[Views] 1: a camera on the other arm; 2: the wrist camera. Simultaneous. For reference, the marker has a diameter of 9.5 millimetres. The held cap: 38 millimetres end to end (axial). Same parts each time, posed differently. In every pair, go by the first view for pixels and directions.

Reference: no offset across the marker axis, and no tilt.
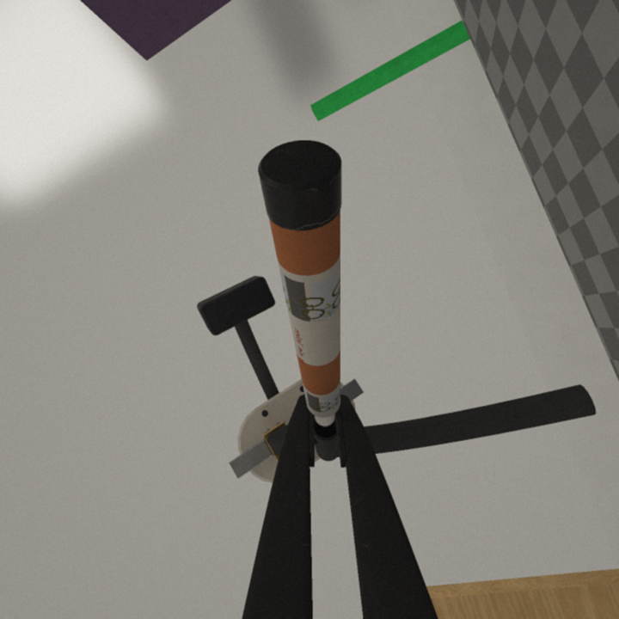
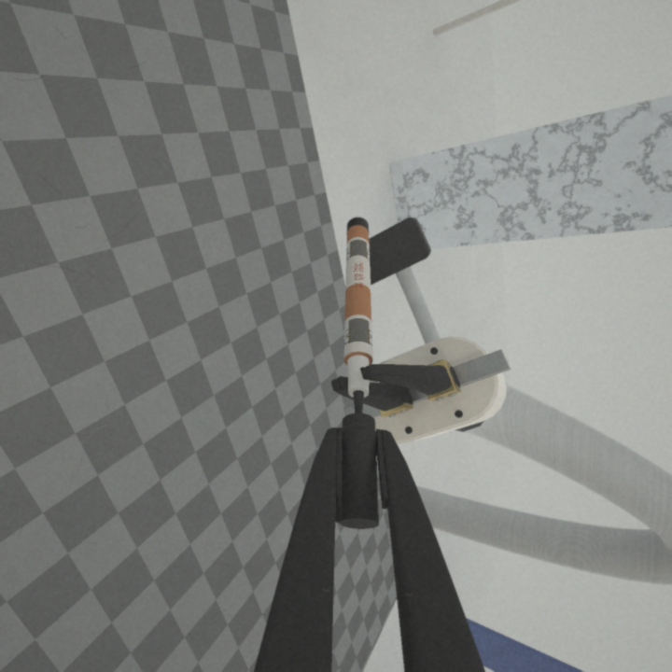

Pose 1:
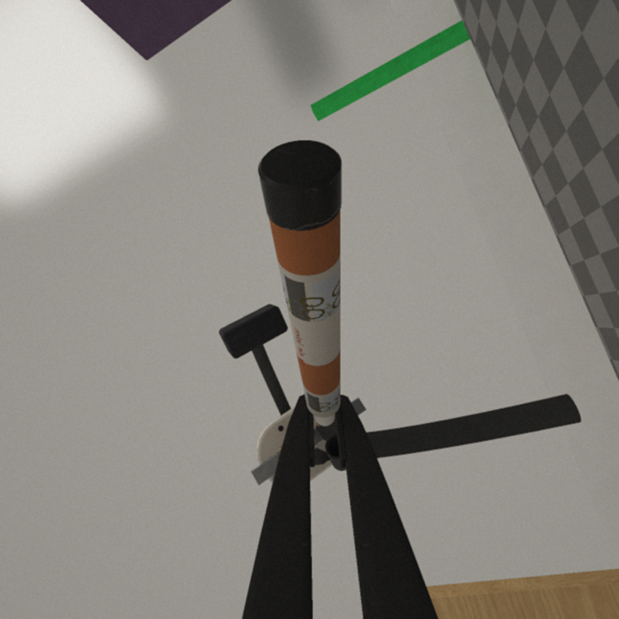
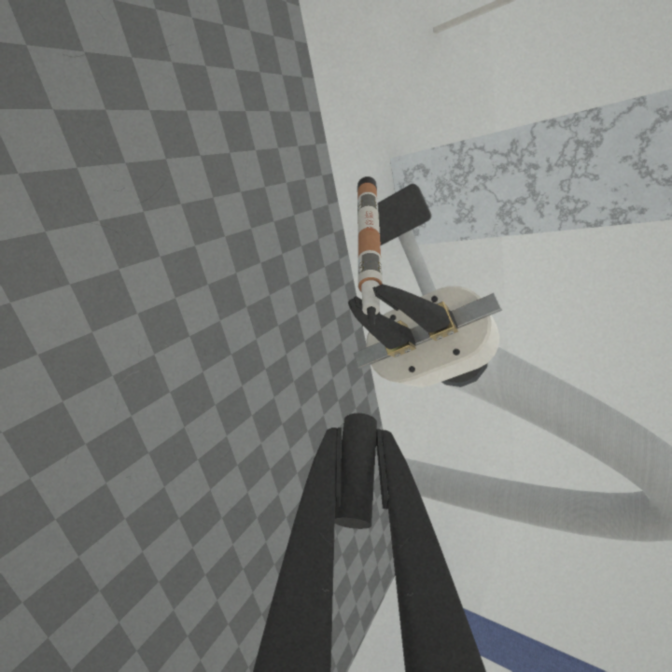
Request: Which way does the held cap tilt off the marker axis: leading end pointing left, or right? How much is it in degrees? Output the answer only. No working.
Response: 4 degrees left
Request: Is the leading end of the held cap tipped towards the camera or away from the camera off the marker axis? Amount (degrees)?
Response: 2 degrees towards
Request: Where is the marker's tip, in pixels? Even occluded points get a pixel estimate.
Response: (325, 424)
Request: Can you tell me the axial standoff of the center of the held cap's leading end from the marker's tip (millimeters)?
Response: 50.9

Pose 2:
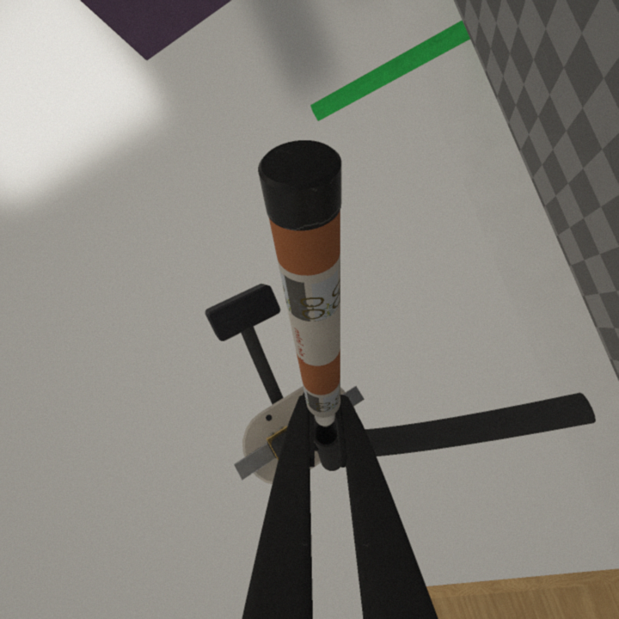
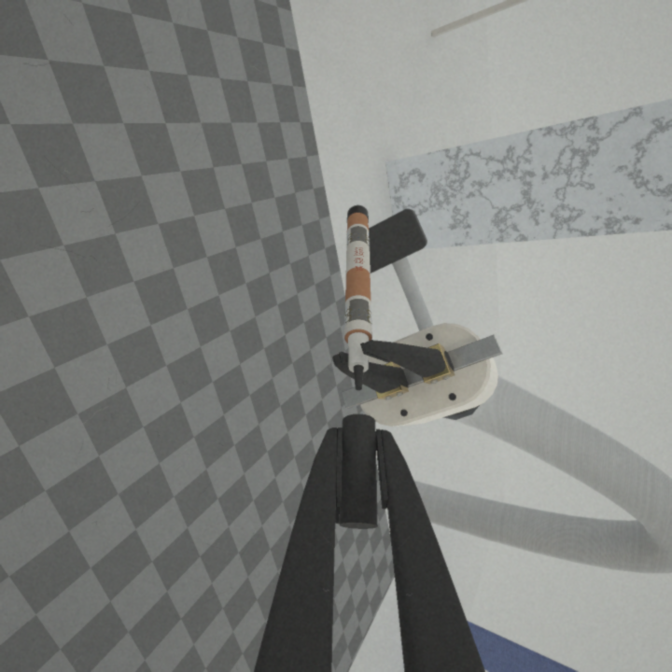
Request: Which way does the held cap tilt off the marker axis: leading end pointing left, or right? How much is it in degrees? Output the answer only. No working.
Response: 3 degrees left
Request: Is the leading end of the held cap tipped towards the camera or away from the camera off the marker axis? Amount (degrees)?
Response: 5 degrees away
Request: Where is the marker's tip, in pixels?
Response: (325, 424)
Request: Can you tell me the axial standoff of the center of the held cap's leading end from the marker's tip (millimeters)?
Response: 15.0

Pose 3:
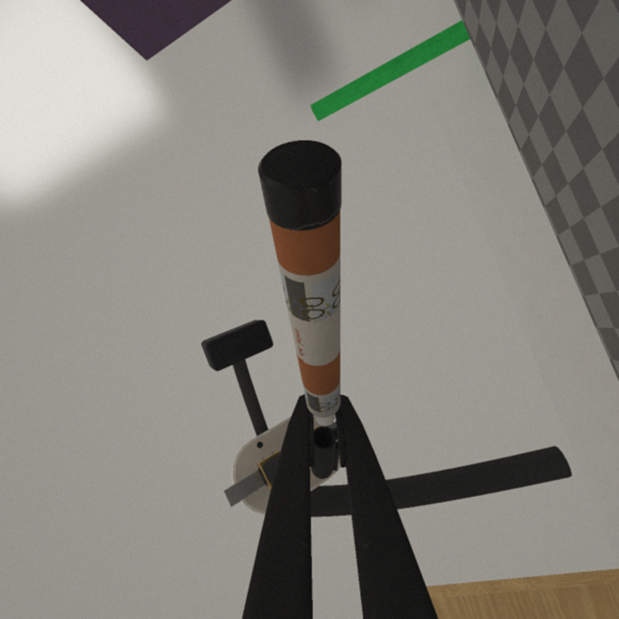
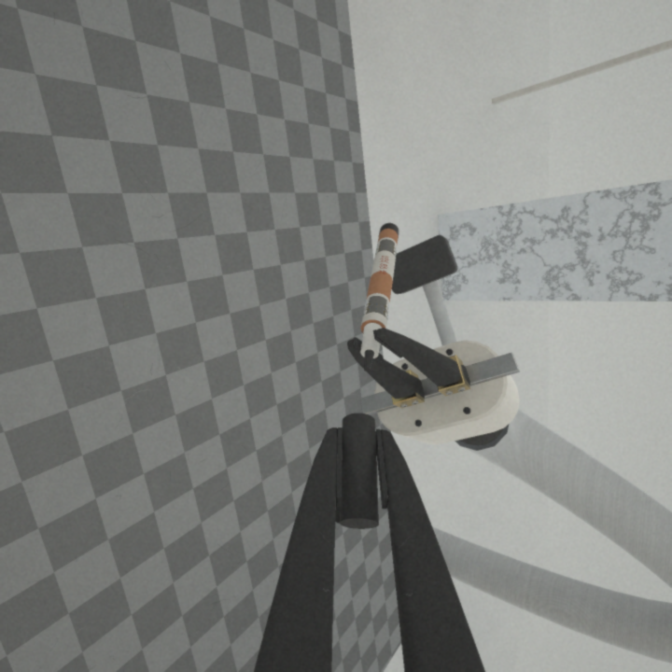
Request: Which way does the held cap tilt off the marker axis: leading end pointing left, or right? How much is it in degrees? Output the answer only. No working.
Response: 4 degrees right
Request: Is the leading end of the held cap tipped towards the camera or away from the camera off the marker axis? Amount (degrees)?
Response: 10 degrees away
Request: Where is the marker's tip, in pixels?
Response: (325, 424)
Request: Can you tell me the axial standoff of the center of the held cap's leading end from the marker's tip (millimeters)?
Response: 30.6

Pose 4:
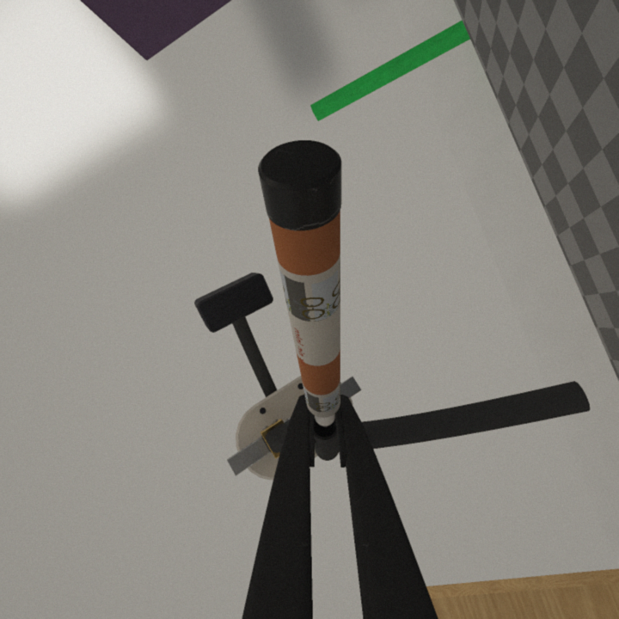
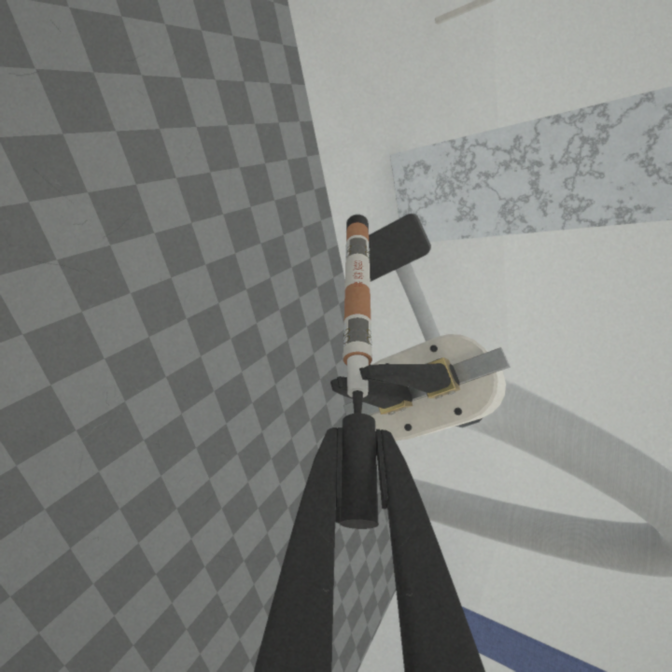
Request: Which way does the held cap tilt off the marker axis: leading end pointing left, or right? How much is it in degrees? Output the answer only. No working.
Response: 0 degrees
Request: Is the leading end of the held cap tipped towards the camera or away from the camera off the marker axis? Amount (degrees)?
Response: 0 degrees
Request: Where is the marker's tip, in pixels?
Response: (325, 424)
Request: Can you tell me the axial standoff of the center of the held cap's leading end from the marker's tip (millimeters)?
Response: 1.9
